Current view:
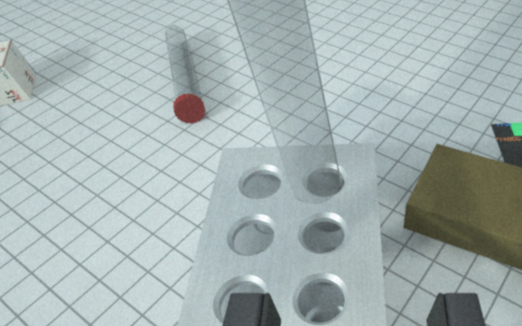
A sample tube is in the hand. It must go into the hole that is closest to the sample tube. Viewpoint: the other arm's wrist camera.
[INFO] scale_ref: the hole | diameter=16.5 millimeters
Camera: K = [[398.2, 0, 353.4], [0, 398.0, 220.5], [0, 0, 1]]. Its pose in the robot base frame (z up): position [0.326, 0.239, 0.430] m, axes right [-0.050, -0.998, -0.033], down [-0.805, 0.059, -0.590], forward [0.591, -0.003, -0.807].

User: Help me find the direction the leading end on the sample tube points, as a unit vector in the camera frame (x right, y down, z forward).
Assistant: [0.12, 0.65, 0.75]

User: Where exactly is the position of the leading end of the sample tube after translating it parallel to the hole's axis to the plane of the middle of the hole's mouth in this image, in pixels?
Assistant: [326, 243]

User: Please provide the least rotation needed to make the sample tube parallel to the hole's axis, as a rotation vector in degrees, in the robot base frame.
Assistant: [5, -5, 0]

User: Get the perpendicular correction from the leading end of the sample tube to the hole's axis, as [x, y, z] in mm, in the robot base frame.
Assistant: [5.2, 1.2, 0.0]

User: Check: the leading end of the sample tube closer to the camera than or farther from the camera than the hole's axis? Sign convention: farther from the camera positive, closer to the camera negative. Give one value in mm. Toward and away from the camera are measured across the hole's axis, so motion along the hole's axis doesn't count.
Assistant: -5

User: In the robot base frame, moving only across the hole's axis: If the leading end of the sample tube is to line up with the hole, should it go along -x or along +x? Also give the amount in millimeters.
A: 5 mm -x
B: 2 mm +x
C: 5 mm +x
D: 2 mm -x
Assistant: C

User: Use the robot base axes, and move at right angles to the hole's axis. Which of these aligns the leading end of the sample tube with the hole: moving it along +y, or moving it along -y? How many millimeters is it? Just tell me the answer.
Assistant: +y, 1 mm

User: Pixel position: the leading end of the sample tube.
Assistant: [317, 187]

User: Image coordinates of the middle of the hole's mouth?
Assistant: [323, 232]

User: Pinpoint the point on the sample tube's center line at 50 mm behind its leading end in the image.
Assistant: [273, 23]

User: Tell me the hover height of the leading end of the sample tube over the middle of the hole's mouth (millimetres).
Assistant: 32 mm

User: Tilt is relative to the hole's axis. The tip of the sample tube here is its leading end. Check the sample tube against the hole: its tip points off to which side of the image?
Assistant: Right

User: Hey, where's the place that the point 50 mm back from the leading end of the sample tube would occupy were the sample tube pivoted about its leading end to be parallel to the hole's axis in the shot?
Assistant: [291, 30]

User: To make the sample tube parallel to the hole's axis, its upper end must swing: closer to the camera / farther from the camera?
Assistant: Closer

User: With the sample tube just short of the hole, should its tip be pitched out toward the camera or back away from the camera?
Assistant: Back away from the camera
